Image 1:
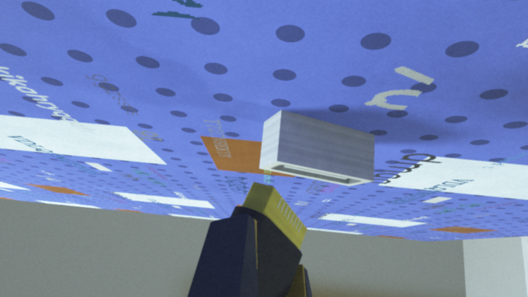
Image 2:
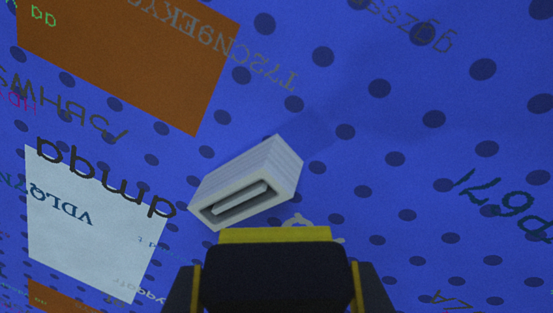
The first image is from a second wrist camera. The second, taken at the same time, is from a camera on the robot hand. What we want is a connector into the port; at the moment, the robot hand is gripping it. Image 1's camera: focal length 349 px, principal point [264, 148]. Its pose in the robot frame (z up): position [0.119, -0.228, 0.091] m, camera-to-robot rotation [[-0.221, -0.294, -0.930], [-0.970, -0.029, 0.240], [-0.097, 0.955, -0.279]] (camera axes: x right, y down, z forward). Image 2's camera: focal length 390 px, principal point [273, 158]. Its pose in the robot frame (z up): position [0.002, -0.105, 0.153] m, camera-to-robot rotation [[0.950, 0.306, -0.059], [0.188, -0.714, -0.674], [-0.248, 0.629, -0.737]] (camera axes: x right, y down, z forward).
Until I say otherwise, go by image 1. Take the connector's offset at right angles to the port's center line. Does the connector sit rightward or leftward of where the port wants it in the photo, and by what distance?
Leftward, 11 mm

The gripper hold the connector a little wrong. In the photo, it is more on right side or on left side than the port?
Left side

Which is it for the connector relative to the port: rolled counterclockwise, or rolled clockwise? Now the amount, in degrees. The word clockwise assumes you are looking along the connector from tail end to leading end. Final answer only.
clockwise, 39 degrees

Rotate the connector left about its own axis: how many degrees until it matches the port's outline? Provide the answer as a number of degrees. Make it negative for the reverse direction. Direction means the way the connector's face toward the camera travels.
39

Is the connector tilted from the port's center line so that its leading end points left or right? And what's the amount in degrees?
right, 17 degrees

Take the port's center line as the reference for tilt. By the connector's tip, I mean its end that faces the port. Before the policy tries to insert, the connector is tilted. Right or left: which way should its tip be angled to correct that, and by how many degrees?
Left, 17 degrees

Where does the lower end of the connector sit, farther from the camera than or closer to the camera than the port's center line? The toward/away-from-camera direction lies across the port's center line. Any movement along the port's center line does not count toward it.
closer

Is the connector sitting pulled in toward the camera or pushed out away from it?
Pulled in toward the camera, 16 mm.

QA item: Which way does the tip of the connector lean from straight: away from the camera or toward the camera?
The tip leans 10° away from the camera.

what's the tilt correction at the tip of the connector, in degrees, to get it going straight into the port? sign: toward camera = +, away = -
+10°
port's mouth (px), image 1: [317, 174]
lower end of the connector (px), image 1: [282, 207]
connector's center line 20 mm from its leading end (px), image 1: [259, 264]
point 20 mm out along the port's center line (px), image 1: [314, 227]
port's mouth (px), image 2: [236, 203]
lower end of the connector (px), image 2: [275, 236]
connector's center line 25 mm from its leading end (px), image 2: [276, 297]
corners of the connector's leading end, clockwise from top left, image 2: [219, 227], [330, 225], [329, 244], [221, 247]
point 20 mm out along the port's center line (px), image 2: [216, 246]
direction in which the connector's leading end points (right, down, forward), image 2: [-0.01, -0.47, 0.89]
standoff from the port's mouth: 16 mm
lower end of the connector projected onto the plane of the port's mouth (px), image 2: [286, 201]
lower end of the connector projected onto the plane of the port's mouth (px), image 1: [286, 162]

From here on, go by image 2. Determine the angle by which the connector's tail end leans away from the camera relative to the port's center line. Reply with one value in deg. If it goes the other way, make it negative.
-17
